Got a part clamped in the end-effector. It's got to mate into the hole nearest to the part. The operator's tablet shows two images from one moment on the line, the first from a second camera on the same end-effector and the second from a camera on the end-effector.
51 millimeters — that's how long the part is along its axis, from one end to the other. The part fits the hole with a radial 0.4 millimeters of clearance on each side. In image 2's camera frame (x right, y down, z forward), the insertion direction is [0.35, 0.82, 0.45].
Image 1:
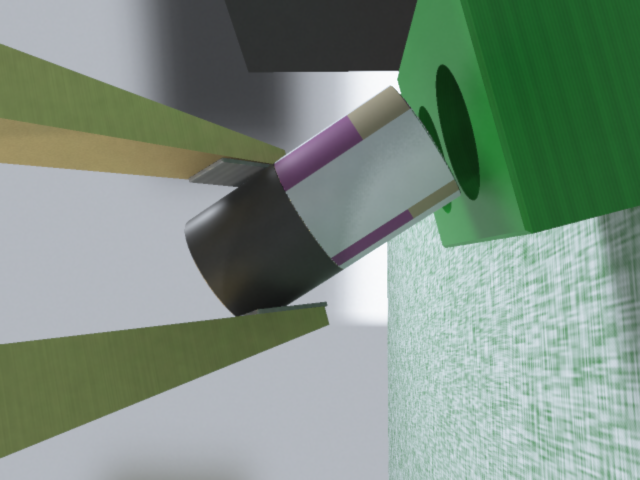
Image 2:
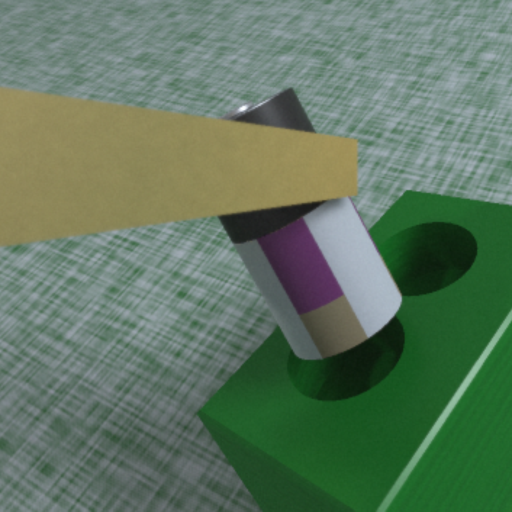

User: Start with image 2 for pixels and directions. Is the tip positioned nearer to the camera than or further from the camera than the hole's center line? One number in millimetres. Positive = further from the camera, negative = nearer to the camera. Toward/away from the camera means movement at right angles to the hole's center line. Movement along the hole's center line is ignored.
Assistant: 0.9
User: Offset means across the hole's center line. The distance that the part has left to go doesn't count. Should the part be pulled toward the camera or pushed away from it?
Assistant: pulled
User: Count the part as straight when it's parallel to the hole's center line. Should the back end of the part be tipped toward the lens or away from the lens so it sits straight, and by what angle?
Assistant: Toward the lens, 19°
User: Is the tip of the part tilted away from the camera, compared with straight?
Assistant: No
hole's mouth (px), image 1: [456, 133]
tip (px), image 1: [426, 139]
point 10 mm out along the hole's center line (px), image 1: [406, 147]
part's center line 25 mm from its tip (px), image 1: [321, 208]
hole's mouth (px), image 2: [344, 348]
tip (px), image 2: [347, 322]
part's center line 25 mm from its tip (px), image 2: [293, 222]
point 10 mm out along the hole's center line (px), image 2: [329, 315]
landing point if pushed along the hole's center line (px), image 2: [356, 340]
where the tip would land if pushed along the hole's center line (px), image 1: [452, 132]
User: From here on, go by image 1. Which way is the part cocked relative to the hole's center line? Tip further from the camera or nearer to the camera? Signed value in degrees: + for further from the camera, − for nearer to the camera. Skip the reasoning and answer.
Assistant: -4
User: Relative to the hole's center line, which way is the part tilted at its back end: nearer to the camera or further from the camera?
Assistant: further
